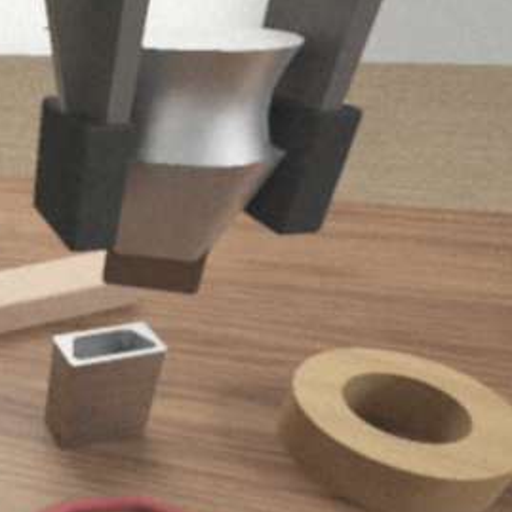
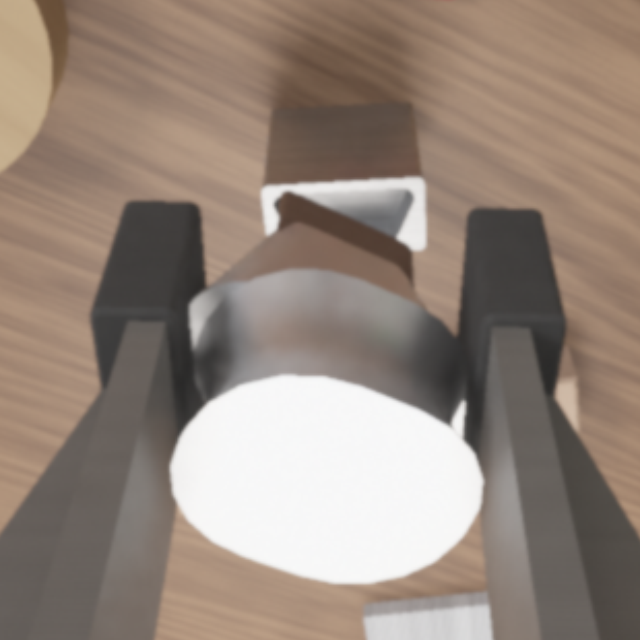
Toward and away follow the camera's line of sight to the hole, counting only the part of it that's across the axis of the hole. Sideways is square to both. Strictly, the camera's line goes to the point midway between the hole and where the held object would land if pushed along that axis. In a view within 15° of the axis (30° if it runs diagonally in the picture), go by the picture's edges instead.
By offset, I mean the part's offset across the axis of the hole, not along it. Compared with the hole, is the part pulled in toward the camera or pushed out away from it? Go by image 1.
Pulled in
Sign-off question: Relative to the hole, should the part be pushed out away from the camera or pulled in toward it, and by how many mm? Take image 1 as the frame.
Out away from the camera, 7.3 mm
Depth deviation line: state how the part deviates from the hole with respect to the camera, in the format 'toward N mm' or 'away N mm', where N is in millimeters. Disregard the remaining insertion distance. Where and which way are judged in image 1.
toward 7.3 mm
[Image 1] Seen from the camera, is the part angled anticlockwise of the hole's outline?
No
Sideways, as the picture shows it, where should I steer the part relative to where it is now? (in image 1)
Further left
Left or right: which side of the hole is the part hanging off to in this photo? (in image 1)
right
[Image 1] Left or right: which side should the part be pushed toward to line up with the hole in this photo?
left
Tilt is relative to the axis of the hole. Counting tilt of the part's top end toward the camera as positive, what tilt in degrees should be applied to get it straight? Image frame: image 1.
3°
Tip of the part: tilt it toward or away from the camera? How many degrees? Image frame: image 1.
Away, 3°
